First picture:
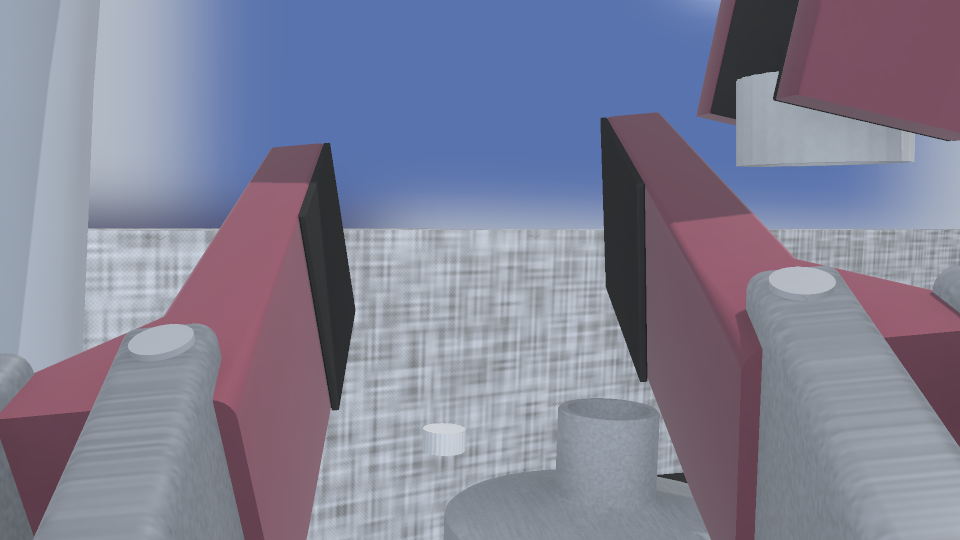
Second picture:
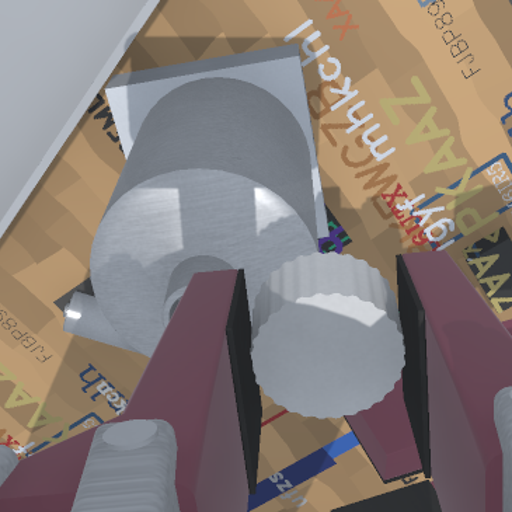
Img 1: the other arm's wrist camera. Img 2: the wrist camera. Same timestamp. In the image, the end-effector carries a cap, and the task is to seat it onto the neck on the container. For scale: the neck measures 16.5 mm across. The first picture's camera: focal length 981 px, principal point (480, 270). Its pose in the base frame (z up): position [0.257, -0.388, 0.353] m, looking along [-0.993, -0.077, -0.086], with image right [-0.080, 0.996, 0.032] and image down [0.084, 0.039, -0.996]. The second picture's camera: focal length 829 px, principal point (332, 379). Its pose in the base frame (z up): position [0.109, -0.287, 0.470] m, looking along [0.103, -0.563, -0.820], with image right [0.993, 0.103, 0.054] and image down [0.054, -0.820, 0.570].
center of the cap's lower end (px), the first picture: (822, 164)
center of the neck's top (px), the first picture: (608, 408)
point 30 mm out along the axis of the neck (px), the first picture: (616, 224)
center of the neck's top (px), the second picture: (200, 319)
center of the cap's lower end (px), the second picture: (325, 315)
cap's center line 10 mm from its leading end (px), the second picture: (327, 352)
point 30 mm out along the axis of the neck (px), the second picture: (188, 403)
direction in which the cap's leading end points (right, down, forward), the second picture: [-0.05, -0.61, 0.79]
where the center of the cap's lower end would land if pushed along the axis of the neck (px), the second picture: (315, 212)
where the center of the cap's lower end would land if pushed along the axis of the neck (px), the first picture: (805, 453)
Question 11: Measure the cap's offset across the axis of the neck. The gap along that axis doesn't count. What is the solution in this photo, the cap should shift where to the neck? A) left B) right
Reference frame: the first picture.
A
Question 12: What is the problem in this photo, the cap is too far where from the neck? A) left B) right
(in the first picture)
B
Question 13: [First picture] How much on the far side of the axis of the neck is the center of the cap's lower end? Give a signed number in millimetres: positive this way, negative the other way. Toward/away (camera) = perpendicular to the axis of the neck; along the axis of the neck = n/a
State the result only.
-17.9
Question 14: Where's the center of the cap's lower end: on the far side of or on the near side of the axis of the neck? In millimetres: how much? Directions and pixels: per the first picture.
near side, 17.9 mm
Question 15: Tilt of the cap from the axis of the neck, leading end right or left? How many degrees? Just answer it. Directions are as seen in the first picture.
right, 3°
